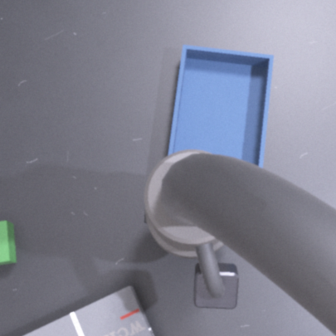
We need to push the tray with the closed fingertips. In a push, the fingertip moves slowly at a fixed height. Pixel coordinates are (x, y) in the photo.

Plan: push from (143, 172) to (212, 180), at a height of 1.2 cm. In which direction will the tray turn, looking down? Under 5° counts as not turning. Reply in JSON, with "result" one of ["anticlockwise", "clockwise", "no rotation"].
{"result": "anticlockwise"}
